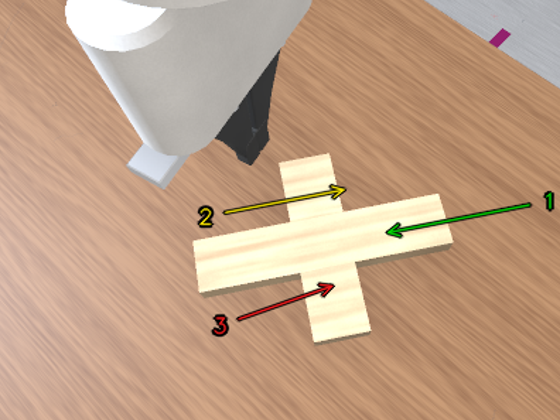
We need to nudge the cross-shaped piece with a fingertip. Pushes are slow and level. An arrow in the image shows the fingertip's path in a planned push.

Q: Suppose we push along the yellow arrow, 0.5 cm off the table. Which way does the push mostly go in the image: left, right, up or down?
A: right

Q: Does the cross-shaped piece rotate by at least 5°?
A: Yes
